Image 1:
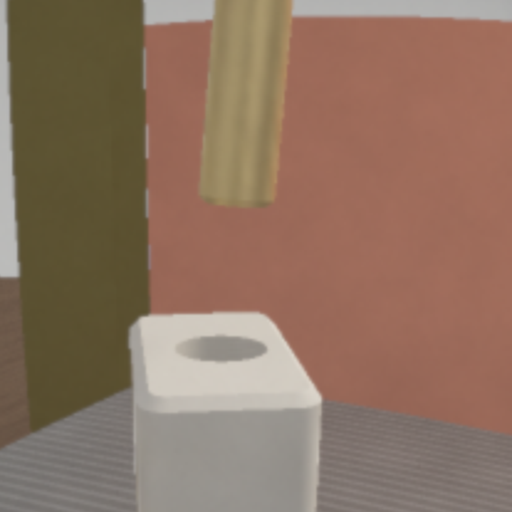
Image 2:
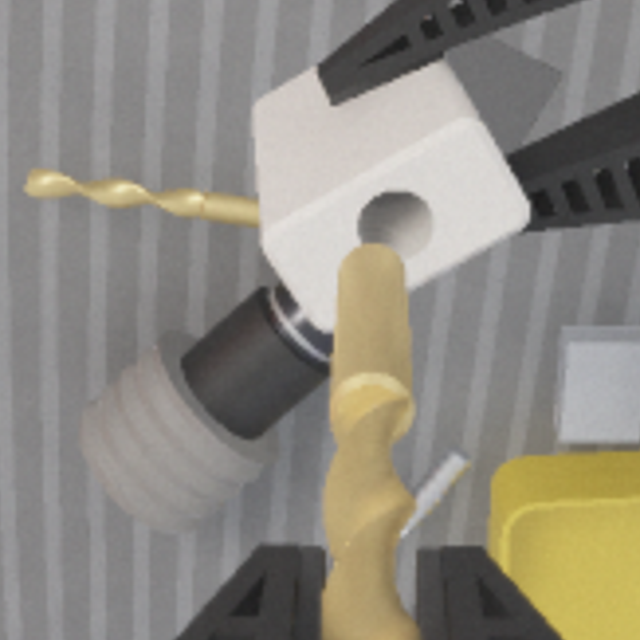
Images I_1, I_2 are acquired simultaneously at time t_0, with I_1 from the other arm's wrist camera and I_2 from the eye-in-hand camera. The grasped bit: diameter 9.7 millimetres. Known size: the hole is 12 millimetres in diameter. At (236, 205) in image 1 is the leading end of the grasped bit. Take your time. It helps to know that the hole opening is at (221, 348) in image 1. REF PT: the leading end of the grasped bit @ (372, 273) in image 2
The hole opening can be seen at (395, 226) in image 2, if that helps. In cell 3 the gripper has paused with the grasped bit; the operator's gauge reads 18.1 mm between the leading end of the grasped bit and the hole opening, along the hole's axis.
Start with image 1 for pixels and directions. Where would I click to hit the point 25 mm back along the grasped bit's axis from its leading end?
(252, 16)
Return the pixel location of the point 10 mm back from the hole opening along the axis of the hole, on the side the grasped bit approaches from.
(221, 272)
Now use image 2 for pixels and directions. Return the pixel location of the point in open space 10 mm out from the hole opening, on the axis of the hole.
(403, 249)
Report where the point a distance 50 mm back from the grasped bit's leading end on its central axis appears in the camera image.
(371, 425)
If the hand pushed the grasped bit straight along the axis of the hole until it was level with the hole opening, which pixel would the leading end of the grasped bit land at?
(361, 228)
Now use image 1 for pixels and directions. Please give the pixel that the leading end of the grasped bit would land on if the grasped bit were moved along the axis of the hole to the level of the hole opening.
(235, 337)
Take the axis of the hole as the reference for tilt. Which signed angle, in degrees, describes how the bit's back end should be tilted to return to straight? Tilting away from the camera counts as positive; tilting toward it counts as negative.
-4°
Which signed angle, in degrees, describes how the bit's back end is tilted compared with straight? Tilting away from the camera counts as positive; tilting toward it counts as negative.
+4°
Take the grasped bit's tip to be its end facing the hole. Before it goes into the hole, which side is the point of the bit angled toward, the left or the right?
It's angled toward the left.
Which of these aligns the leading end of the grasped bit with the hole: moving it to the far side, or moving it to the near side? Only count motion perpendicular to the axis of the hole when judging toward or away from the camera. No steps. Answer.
near side
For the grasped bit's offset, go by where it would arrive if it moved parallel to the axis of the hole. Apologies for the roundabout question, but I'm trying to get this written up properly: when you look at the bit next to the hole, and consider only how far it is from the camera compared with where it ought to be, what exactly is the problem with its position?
It's too far from the camera
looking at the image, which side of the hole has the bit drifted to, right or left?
right
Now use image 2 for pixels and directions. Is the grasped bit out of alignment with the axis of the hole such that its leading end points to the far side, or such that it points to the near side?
far side
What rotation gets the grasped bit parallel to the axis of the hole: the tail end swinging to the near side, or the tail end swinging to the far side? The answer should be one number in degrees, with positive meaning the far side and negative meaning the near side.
4
